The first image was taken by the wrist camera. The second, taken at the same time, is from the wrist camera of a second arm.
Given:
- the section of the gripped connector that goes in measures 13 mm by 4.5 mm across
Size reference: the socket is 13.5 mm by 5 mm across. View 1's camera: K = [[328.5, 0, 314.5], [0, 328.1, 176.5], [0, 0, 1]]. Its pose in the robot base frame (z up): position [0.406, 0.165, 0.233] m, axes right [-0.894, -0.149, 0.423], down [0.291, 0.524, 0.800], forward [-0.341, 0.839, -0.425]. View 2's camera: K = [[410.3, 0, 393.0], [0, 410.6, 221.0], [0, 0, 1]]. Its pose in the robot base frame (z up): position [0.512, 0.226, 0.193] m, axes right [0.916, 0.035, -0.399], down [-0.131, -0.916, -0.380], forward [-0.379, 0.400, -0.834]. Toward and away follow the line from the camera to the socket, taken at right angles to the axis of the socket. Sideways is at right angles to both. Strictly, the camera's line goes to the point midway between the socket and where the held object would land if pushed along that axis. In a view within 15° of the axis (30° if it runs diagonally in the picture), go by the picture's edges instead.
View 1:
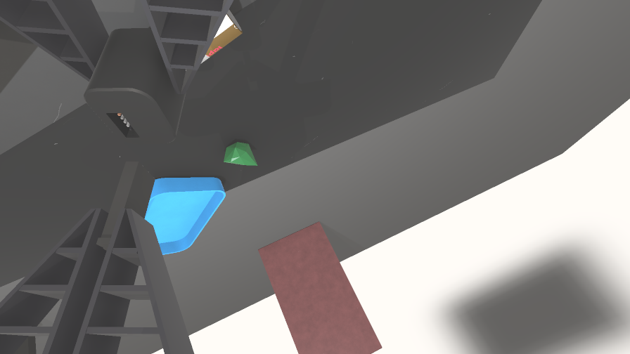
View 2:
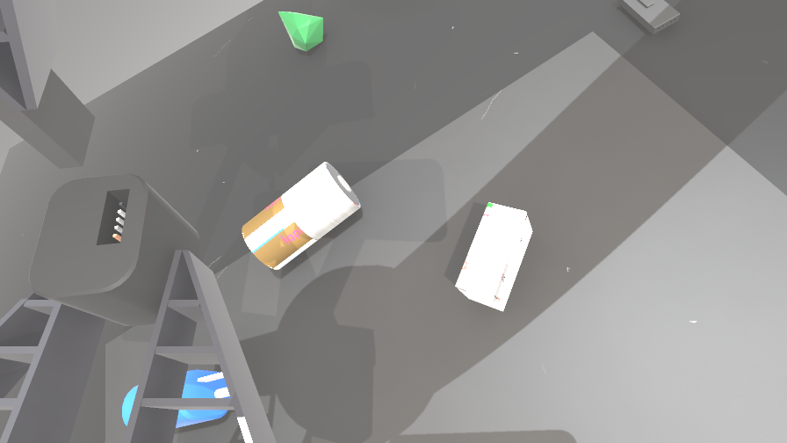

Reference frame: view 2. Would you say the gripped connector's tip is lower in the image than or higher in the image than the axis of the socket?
higher
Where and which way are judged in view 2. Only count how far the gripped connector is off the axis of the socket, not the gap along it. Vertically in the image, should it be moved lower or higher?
Lower
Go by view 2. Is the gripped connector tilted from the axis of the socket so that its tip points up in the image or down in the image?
down
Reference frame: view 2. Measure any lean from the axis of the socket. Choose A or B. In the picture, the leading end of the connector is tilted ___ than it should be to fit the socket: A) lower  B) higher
A
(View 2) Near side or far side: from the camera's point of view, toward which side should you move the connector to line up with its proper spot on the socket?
Near side
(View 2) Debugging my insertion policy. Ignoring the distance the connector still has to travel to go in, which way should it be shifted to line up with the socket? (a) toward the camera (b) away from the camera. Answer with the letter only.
a
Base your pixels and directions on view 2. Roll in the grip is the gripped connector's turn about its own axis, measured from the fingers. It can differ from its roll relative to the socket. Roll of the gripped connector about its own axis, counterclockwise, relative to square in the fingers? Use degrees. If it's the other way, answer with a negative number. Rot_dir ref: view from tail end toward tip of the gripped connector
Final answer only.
0
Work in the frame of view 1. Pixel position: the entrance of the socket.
(123, 125)
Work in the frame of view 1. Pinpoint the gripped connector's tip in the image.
(141, 170)
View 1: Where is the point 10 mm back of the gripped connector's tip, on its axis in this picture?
(134, 194)
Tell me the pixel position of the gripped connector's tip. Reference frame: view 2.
(78, 143)
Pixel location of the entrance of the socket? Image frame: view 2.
(113, 216)
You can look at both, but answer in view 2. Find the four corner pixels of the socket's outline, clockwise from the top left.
(107, 190), (130, 188), (120, 242), (96, 245)
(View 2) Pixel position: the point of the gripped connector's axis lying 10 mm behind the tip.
(44, 110)
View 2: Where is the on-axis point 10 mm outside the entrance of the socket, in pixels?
(82, 193)
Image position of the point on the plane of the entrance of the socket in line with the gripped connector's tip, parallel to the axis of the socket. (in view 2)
(109, 170)
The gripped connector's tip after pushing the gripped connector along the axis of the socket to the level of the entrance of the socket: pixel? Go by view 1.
(148, 146)
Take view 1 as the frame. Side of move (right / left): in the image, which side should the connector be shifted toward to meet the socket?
Left
